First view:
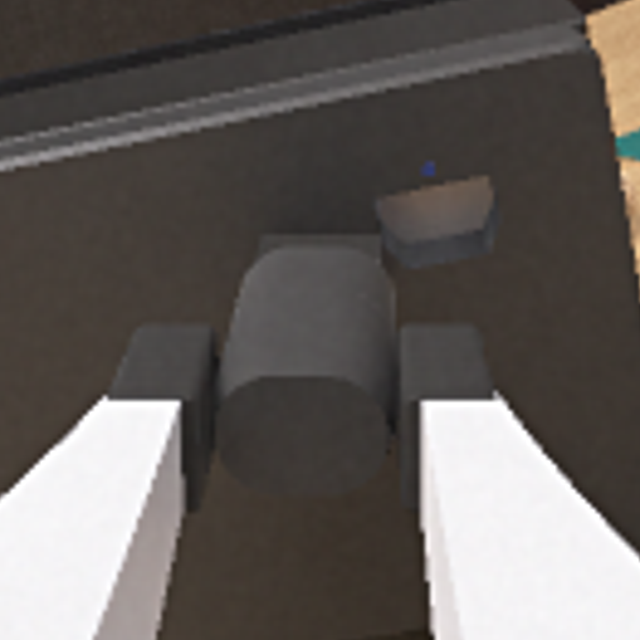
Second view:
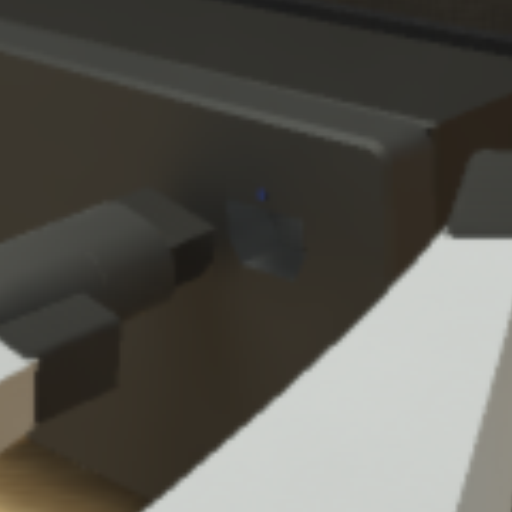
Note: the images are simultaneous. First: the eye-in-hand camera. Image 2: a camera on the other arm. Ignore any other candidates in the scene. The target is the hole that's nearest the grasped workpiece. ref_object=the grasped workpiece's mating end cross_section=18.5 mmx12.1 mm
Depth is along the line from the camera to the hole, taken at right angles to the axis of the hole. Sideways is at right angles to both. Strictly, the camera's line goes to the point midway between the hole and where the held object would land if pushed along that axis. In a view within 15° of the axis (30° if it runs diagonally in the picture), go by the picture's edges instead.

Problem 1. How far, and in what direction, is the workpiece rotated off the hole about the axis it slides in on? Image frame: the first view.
12.4 degrees clockwise
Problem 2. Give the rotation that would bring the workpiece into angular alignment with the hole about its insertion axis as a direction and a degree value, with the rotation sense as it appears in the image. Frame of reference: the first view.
anticlockwise 12.4 deg
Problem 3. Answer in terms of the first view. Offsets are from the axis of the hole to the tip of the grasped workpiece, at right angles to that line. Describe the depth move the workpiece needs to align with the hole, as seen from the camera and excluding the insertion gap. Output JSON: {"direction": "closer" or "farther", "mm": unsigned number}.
{"direction": "closer", "mm": 5.8}
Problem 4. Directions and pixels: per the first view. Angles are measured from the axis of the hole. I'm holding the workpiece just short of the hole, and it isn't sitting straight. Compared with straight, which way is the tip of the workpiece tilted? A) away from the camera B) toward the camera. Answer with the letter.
B
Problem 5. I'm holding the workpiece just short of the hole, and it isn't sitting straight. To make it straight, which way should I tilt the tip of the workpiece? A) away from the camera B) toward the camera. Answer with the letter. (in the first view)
A
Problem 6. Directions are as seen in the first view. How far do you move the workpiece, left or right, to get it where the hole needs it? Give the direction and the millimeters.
18.8 mm right
